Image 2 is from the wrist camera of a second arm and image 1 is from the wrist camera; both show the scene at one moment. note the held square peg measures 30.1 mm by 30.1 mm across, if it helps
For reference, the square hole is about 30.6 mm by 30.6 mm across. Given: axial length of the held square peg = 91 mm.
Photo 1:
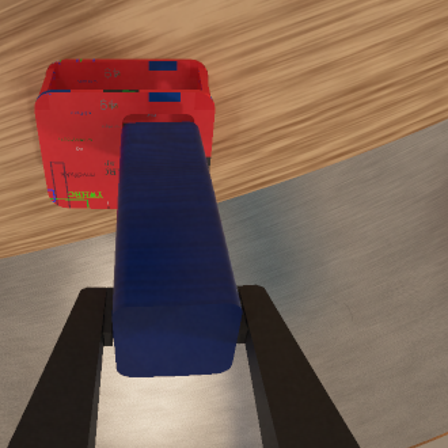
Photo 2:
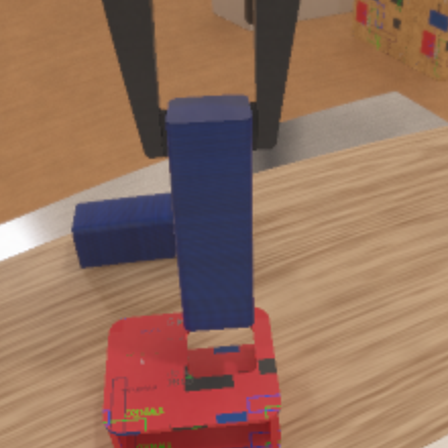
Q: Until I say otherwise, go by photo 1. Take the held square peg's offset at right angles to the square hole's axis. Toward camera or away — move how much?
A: 7.5 mm away from the camera.

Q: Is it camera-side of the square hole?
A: Yes.

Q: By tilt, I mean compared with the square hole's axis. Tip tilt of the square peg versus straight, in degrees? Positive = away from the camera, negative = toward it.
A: +8°
